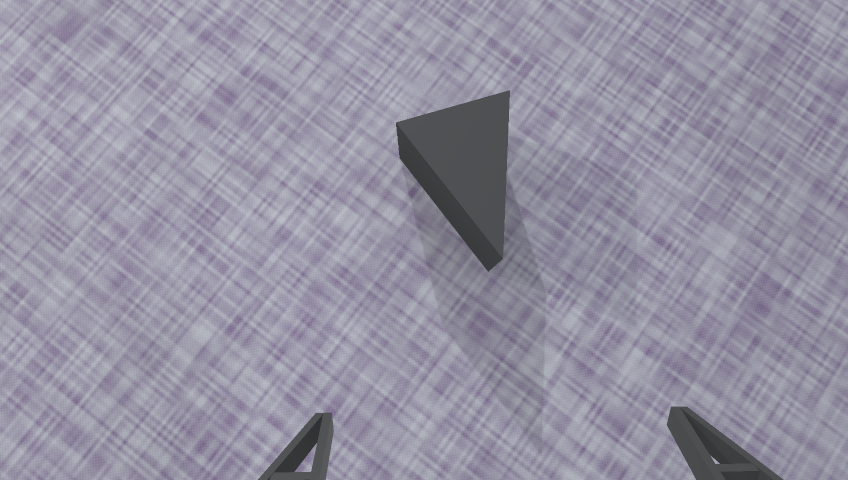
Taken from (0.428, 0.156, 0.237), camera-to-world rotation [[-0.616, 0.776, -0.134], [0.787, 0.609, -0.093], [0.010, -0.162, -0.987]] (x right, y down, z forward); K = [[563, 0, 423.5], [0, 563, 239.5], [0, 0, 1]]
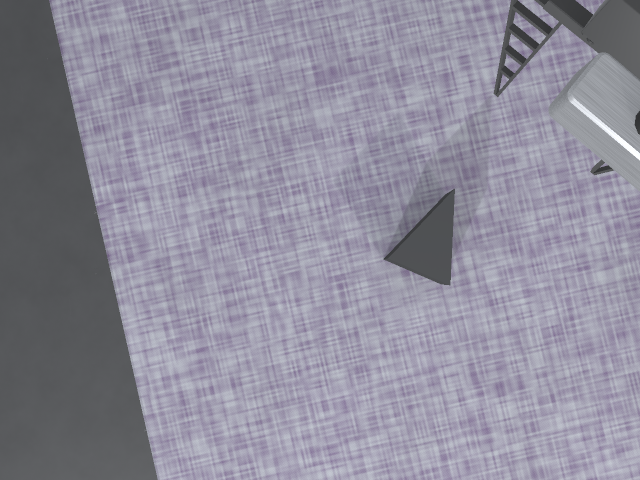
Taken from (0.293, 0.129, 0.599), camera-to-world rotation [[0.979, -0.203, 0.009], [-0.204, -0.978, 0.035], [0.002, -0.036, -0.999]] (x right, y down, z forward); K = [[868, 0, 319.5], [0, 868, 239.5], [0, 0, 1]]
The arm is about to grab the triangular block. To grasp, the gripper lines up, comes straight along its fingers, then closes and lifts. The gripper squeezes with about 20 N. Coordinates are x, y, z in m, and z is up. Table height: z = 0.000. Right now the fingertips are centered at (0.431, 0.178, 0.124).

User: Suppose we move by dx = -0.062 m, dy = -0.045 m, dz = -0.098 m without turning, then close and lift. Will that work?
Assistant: Yes

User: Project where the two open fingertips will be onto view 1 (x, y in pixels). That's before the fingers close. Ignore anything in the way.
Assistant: (382, 174) and (550, 172)
